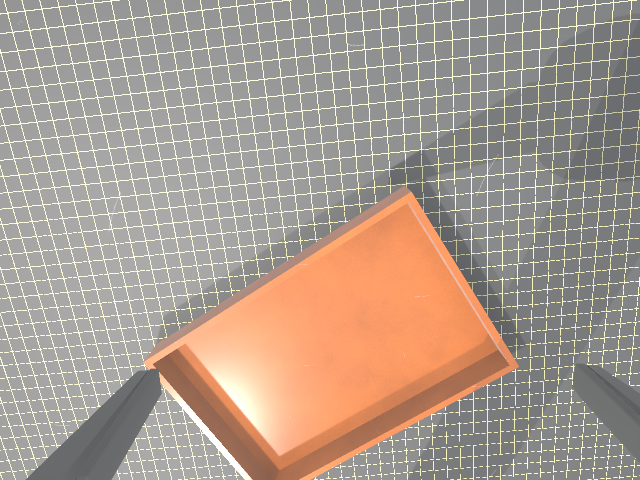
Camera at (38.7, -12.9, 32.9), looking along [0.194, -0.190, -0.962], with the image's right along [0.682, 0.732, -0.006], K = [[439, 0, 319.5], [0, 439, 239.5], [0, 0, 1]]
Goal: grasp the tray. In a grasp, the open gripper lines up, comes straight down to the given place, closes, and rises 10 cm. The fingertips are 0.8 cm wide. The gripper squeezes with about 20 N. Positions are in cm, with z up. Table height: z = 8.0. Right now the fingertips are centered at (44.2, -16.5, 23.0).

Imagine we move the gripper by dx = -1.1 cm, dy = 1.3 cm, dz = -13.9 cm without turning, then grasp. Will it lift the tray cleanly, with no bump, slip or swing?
No
